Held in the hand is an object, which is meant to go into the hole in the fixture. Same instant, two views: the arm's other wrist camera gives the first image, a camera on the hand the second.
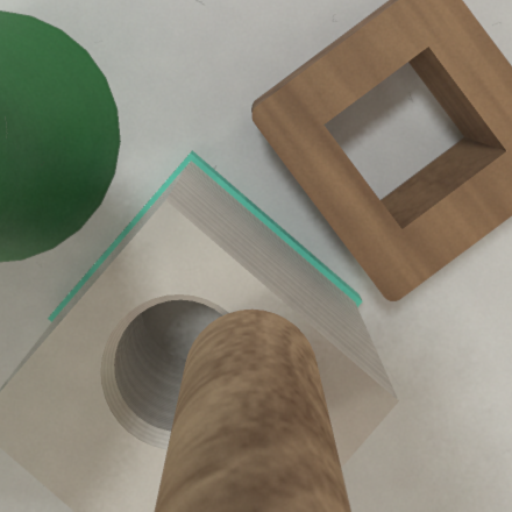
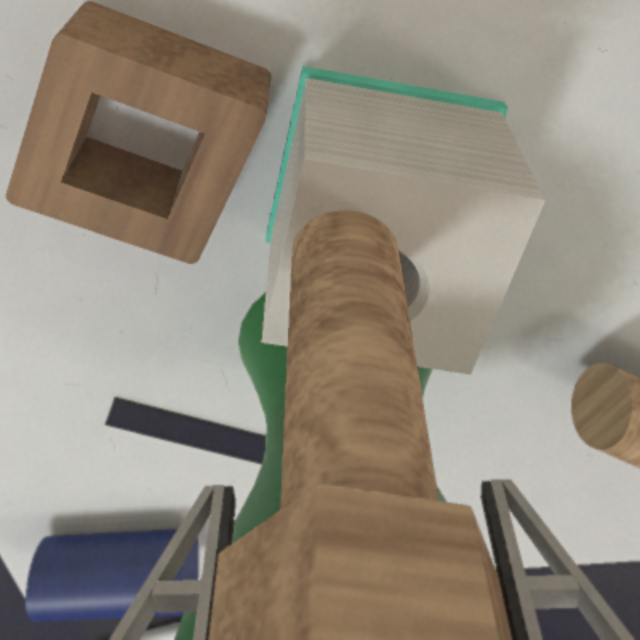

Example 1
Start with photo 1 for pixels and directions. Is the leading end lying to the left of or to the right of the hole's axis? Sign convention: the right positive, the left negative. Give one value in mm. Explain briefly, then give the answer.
Leading end at (251, 376), hole at (178, 372)
Gap along the axis ≈ 0.2 mm
Pushed straight in, it lands at (251, 375)
Its miss has a component of 72.4 px to the right
Scale that way ≈ 5.31 px/mm
Offset = 72.4 / 5.31 = 13.6 mm
Answer: 13.6
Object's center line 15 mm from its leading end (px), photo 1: (251, 438)
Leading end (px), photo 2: (344, 253)
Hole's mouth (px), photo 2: (369, 290)
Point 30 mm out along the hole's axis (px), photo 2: (380, 404)
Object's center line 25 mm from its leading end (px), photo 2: (349, 341)
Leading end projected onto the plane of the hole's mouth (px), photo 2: (344, 252)
